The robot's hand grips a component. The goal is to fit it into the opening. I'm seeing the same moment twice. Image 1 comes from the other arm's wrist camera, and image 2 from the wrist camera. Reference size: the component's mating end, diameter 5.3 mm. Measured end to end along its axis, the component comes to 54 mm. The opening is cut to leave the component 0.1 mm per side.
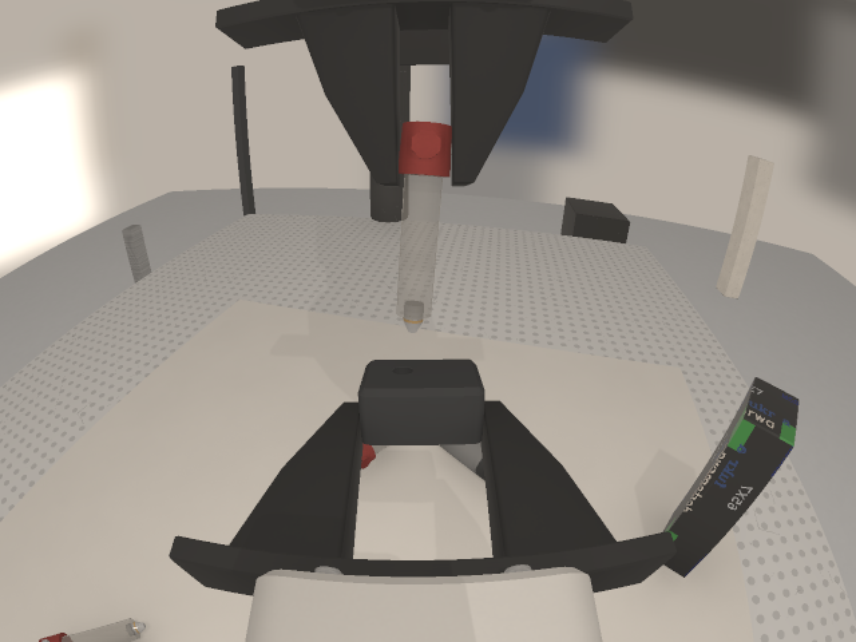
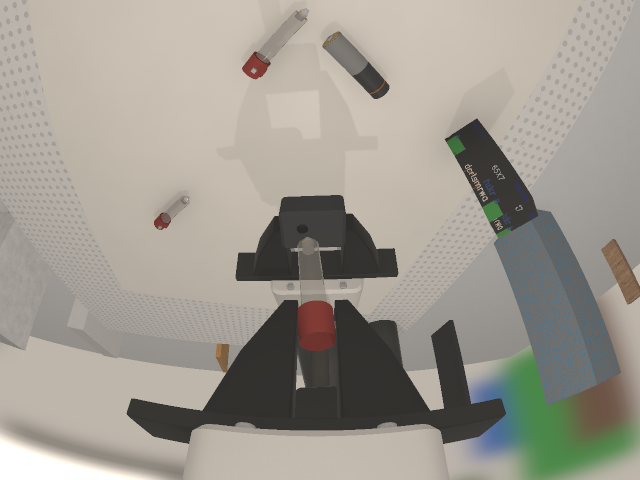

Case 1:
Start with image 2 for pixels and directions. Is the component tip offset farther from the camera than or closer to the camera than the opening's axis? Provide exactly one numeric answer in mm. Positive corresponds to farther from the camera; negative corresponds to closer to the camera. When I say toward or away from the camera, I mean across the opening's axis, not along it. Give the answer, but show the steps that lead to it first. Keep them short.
Image 2: leading end at (307, 238), opening at (302, 229)
Image 1: leading end at (412, 331), opening at (402, 370)
Let g be the gap along the axis, d the offset away from image 2's camera, and s the offset to the right in image 2
s ≈ 2.6 mm
In image 2 it looks 4.3 mm out along the axis: 0.59 g + 0.81 d - 0.01 s = 4.3
In image 1 it looks 10.4 mm out along the axis: 0.92 g - 0.39 d - 0.06 s = 10.4
Solving: g = 10.5 mm, d = -2.3 mm
=> -2.3

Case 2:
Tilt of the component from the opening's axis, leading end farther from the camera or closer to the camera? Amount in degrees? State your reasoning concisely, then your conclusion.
If it were straight, the component would be seen about 38° from end-on
It's seen about 40° from end-on
Its rear end leans 40 - 38 = 2° farther from the camera, so its leading end points closer to the camera
=> 2° closer

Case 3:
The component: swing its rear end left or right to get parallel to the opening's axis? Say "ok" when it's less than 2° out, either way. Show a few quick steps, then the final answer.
Leading end at (307, 238)
50 mm back along its center line: (317, 331)
If it were straight, that would be at (304, 329)
The difference has a component of 12.8 px right
At about 2.94 px/mm, that's 12.8 / 2.94 = 4.4 mm
Its rear end leans asin(4.4 / 50) = 5° that way, so its leading end points left
=> left
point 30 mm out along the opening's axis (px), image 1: (400, 261)
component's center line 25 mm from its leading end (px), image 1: (418, 239)
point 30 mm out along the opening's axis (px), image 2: (299, 271)
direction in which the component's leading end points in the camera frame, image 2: [-0.08, -0.63, 0.78]
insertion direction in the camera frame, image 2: [0.01, -0.60, 0.80]
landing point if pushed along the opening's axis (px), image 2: (307, 225)
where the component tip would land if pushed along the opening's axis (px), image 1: (412, 367)

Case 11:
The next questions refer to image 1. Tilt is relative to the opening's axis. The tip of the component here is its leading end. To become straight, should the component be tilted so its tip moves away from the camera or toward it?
It should be tilted so its tip moves toward the camera.

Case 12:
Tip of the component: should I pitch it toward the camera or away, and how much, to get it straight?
Toward, 2°
